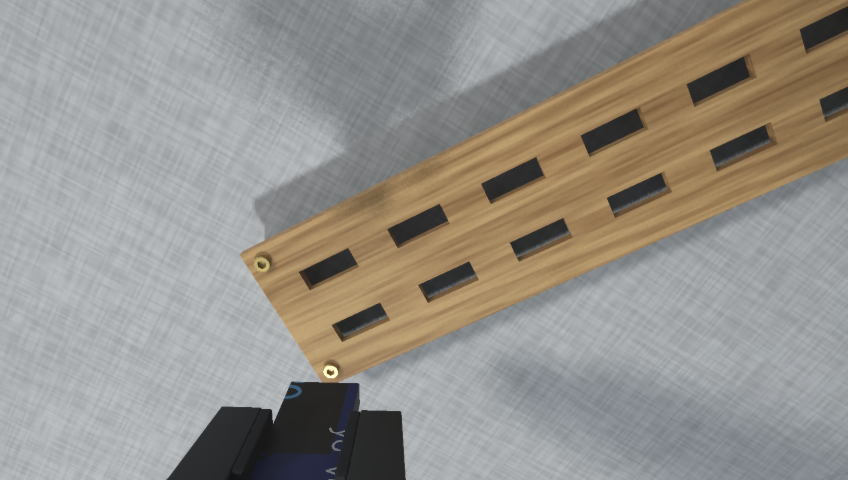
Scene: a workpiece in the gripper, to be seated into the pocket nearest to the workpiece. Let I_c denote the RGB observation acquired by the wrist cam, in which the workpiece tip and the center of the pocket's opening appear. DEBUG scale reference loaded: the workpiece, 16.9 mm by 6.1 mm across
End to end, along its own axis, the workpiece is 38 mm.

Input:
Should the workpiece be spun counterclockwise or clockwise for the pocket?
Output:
Counterclockwise

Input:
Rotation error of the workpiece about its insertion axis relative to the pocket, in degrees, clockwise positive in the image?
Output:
+28

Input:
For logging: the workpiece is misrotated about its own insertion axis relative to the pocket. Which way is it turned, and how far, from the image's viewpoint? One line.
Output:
clockwise 28 degrees

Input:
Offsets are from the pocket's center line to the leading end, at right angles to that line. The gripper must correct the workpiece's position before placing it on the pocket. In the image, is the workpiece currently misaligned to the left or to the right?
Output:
To the left

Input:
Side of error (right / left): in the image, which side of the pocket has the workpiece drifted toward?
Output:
Left

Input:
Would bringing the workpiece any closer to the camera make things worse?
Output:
Yes

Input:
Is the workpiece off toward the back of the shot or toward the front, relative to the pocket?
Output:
Toward the front

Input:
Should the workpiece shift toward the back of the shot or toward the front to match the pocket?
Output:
Toward the back
